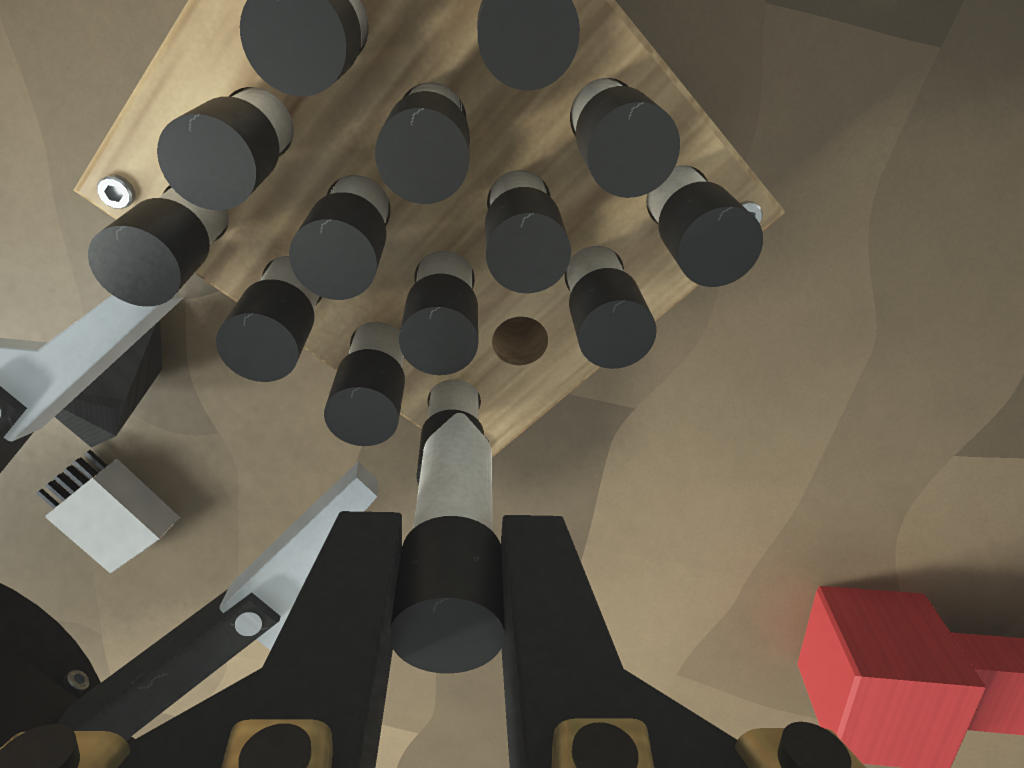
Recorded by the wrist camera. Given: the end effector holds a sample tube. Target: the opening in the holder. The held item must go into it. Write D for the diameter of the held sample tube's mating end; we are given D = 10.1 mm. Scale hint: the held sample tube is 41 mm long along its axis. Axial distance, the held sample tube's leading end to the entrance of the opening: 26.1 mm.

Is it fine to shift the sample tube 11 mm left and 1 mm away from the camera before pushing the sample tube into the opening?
Not yet. That move goes the wrong way. Swing the sample tube's rear end 3° away from the camera, pivoting on its tip. Shift the sample tube 11 mm right and 1 mm away from the camera. Then push it straight in.
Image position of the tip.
(459, 419)
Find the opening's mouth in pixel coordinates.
(520, 341)
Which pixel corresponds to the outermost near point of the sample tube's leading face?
(459, 412)
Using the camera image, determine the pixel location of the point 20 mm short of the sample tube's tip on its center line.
(454, 503)
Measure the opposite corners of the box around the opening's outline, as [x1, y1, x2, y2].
[492, 316, 548, 365]
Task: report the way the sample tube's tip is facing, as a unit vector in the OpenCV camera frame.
[-0.03, -0.51, 0.86]
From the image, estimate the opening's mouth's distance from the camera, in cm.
12.5 cm
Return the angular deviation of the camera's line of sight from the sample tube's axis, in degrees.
34
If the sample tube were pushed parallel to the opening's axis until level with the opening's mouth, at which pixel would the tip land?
(462, 338)
